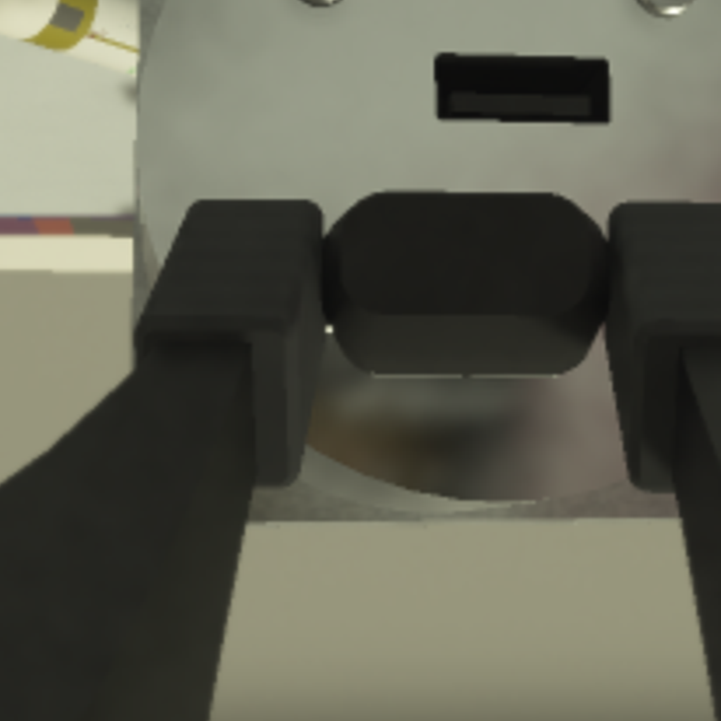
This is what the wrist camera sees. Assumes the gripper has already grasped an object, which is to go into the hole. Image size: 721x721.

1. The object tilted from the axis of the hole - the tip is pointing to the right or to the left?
Right
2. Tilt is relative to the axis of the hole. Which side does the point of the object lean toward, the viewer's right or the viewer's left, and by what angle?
The viewer's right, 10°
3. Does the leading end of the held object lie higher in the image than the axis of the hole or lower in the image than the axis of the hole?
Lower
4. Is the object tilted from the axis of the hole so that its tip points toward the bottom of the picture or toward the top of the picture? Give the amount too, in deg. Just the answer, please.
Down, 1°
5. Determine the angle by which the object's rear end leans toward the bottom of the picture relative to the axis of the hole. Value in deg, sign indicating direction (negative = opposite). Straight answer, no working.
-1
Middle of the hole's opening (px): (523, 88)
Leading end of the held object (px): (465, 342)
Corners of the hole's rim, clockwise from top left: (434, 52), (609, 57), (611, 124), (435, 120)
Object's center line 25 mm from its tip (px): (465, 269)
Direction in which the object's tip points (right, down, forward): [0.02, 0.23, 0.97]
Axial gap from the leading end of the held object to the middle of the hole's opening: 3.6 mm
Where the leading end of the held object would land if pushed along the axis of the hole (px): (455, 348)
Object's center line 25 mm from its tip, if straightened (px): (549, 283)
